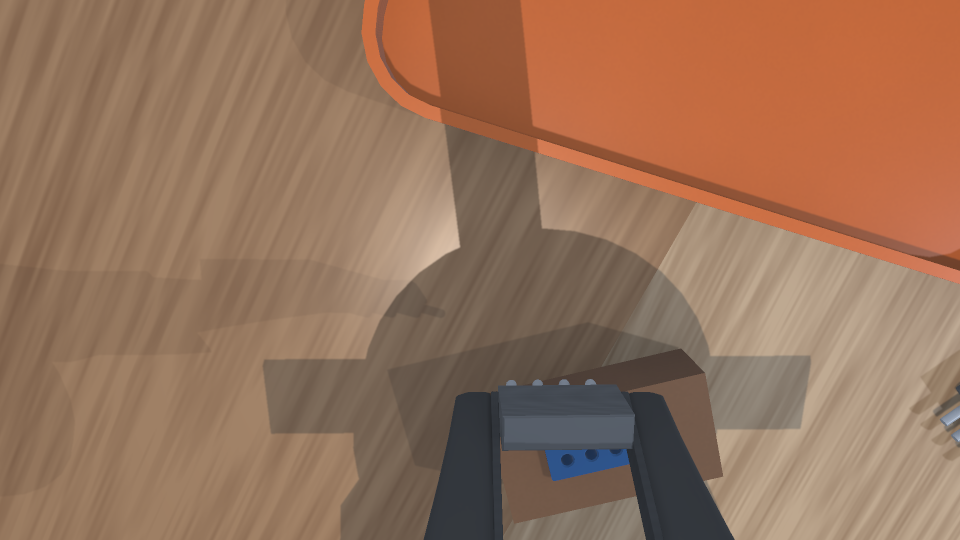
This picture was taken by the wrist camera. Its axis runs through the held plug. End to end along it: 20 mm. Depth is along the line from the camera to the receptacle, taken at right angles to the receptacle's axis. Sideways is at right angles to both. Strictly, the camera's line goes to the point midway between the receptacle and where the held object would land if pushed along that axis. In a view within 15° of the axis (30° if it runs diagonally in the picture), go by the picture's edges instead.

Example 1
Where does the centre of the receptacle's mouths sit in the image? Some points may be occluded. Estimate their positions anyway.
x=603, y=452
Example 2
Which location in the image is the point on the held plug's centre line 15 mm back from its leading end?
x=563, y=419
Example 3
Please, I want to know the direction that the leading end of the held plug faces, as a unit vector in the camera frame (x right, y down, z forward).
[-0.03, -0.22, 0.98]
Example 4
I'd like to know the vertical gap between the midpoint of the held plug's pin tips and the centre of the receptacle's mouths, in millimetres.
4.1
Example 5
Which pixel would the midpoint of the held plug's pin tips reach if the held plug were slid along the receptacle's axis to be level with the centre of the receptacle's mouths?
x=548, y=376
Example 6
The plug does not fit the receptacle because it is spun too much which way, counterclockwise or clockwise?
clockwise
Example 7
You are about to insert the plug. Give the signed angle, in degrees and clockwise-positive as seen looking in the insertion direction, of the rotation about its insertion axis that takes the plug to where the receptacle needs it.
-13.8°
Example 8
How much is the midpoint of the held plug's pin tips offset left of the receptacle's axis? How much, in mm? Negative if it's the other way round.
5.0
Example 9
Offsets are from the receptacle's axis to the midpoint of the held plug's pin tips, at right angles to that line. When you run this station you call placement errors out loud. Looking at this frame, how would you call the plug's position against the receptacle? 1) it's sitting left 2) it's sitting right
1
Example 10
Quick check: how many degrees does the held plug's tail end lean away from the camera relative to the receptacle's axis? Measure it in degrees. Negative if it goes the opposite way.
0.5
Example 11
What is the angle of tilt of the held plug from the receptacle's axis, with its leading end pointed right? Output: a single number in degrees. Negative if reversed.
-0.8
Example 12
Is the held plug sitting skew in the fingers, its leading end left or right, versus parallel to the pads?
Left
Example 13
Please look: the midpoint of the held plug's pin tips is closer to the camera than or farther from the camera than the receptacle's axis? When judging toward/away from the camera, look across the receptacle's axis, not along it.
Closer
